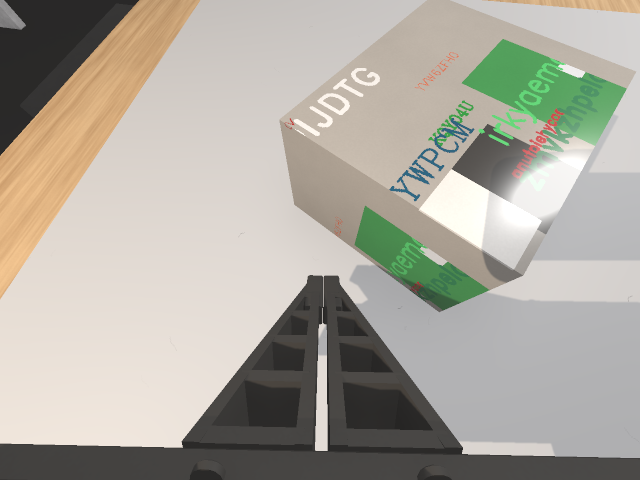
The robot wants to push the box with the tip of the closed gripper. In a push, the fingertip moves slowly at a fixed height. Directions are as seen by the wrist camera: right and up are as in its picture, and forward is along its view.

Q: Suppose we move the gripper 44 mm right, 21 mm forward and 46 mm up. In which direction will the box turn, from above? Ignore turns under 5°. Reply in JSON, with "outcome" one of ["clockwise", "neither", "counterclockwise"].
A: {"outcome": "neither"}
